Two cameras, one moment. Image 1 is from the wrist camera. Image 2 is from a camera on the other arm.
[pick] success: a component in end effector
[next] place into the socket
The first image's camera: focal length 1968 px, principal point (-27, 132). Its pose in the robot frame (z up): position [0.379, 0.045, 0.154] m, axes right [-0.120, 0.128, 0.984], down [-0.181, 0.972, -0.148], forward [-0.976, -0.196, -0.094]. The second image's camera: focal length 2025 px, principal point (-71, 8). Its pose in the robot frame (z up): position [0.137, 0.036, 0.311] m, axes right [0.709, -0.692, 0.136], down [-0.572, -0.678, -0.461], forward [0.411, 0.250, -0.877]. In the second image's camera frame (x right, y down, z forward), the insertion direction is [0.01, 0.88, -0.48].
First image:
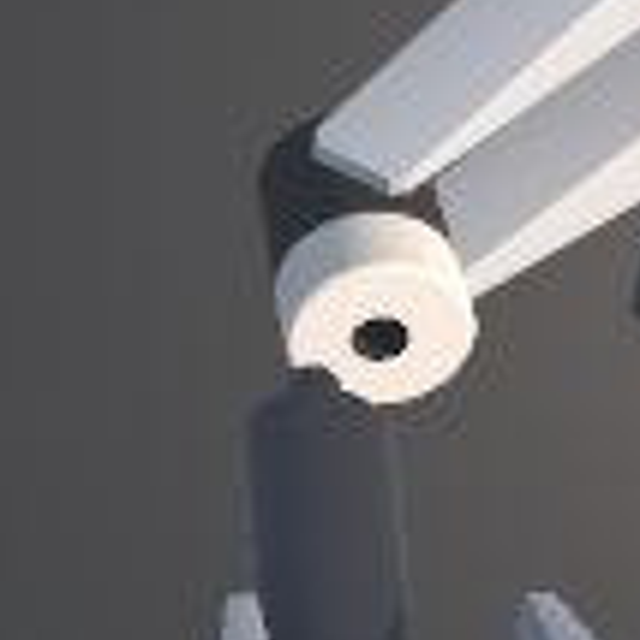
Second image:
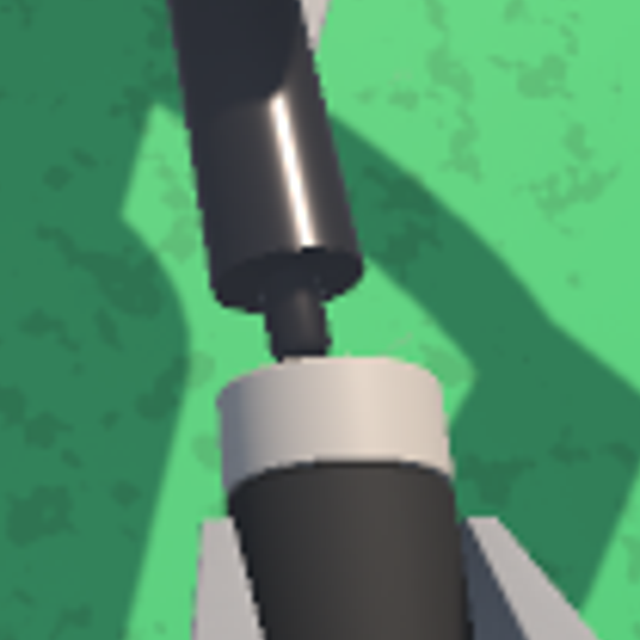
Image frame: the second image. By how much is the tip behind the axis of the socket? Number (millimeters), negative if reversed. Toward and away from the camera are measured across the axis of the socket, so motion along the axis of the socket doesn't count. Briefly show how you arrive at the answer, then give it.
The second image: tip at (302, 357), socket at (327, 390)
The first image: tip at (311, 380), socket at (380, 339)
Let g be the gap along the axis, d the offset away from the second image's camera, and s the offset to the right in the second image
s ≈ -1.6 mm
In the second image it looks 2.7 mm out along the axis: 0.95 g - 0.31 d = 2.7
In the first image it looks -6.4 mm across the axis (right is positive): -0.9 d + 0.43 s = -6.4
Solving: g = 4.9 mm, d = 6.3 mm
=> 6.3

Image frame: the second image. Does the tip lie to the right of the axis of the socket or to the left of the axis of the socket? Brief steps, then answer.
Tip at (302, 357), socket at (327, 390)
Gap along the axis ≈ 4.9 mm
Pushed straight in, it lands at (308, 417)
Its miss has a component of 21.2 px to the left
Scale that way ≈ 13.39 px/mm
Offset = 21.2 / 13.39 = 1.6 mm
=> Left

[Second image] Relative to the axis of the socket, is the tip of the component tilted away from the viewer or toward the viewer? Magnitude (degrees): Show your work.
Tip at (302, 357)
30 mm back along its center line: (239, 33)
If it were straight, that would be at (269, 21)
The difference has a component of 7.4 px away from the viewer
At about 5.46 px/mm, that's 7.4 / 5.46 = 1.4 mm
Its tail end leans asin(1.4 / 30) = 3° that way, so its tip points toward the viewer
=> Toward, 3°

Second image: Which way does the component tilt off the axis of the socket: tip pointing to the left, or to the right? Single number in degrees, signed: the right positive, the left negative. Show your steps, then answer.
Tip at (302, 357)
30 mm back along its center line: (239, 33)
If it were straight, that would be at (269, 21)
The difference has a component of 31.8 px to the left
At about 11.78 px/mm, that's 31.8 / 11.78 = 2.7 mm
Its tail end leans asin(2.7 / 30) = 5° that way, so its tip points to the right
=> 5
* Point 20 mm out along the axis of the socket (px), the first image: (419, 505)
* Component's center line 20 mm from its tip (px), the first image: (326, 568)
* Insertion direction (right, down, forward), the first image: [0.01, -0.58, 0.82]
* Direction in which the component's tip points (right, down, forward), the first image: [0.07, -0.64, 0.77]
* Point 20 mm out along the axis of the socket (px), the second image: (301, 146)
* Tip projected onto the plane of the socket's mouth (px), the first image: (304, 343)

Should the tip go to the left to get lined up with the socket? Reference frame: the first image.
No

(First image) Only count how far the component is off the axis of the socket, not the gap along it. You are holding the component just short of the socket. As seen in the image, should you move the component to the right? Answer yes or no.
Yes
